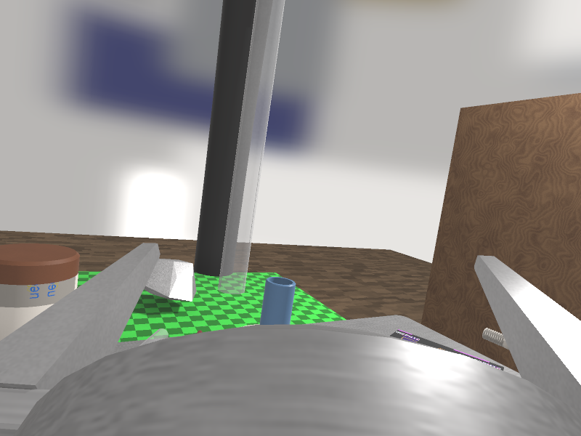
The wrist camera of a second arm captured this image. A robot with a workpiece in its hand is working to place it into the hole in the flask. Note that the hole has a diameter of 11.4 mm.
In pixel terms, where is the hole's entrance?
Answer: (280,281)
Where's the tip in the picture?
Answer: (231,290)
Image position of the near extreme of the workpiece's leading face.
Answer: (229,294)
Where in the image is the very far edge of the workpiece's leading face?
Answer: (232,286)
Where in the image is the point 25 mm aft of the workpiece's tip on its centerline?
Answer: (240,224)
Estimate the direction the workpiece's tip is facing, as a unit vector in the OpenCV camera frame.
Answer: [-0.14, 0.99, 0.08]
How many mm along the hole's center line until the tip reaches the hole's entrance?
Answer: 3 mm
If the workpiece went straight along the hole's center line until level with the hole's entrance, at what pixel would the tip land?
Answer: (230,298)
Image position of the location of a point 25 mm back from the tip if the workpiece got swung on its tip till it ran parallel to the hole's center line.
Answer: (239,224)
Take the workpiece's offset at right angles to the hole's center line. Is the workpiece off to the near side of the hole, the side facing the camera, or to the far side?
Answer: near
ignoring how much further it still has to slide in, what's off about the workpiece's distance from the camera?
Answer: it's too close
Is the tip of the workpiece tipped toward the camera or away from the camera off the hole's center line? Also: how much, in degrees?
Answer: 1° toward
